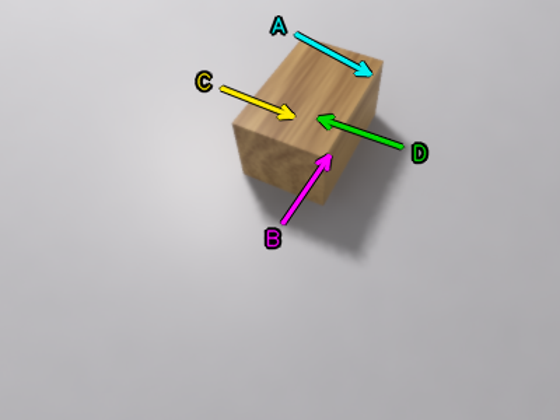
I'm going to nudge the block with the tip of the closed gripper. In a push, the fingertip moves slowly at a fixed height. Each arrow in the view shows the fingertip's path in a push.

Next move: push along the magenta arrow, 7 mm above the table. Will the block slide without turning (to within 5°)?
No.
